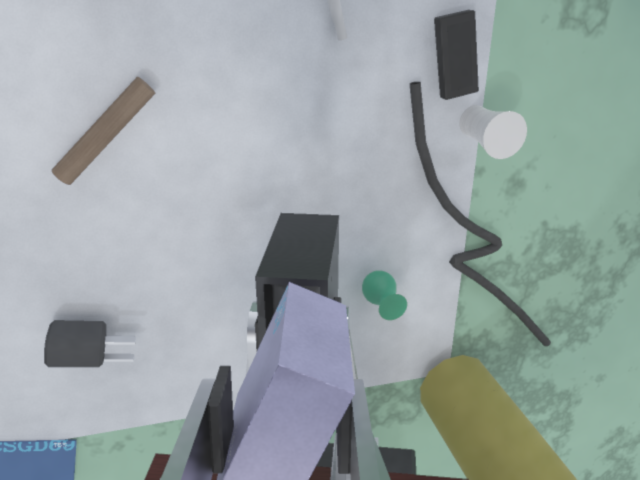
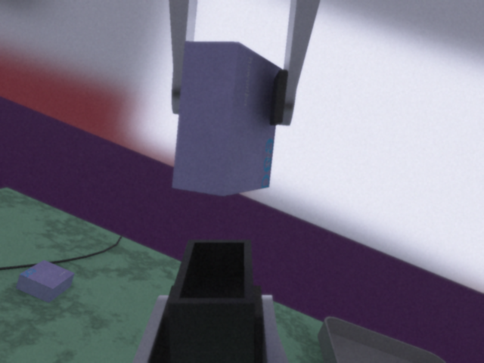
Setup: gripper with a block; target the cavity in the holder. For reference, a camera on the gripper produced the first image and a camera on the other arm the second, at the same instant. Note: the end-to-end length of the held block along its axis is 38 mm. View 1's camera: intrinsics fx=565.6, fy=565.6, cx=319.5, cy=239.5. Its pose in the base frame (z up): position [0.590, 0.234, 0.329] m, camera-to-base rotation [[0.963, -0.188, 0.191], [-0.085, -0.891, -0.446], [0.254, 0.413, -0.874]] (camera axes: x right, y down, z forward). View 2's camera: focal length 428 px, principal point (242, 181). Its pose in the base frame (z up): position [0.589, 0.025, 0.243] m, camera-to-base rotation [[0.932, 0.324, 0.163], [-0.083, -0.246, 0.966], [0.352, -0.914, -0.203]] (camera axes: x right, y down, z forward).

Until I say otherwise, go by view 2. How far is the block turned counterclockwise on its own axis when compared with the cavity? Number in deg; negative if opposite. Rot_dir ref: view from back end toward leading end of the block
-24
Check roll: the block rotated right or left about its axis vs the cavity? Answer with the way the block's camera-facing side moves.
left
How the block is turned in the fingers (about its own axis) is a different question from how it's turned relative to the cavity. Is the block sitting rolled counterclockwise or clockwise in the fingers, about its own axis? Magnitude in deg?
clockwise, 24 degrees
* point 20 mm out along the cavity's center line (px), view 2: (215, 197)
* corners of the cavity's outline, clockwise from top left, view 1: (263, 283), (319, 286), (320, 384), (268, 381)
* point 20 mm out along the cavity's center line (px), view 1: (281, 382)
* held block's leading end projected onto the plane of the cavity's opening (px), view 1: (300, 306)
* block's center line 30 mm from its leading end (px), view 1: (282, 425)
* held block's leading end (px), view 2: (225, 187)
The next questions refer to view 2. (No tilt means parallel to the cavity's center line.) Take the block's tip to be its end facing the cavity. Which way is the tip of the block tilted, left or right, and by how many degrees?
Left, 6 degrees
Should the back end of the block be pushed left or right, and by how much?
Left, 6°
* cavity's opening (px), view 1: (292, 336)
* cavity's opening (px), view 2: (216, 266)
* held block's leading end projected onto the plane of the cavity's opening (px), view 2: (226, 250)
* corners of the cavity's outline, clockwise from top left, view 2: (194, 242), (244, 242), (244, 298), (178, 298)
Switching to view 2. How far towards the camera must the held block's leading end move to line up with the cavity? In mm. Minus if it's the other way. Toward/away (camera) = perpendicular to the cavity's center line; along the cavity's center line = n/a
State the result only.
10.5
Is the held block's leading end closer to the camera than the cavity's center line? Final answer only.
no
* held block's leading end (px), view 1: (290, 350)
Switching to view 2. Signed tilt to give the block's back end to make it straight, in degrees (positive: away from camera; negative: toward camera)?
-8°
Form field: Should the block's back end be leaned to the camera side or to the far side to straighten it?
The back end should be leaned 8° to the camera side.
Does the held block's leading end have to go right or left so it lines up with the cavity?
left
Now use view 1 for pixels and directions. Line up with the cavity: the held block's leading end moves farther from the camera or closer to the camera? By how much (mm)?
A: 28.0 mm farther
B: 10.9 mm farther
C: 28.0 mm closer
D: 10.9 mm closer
B
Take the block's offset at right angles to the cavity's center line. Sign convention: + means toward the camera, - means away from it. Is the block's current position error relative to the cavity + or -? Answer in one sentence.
The error is +.
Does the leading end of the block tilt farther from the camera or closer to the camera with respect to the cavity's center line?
farther
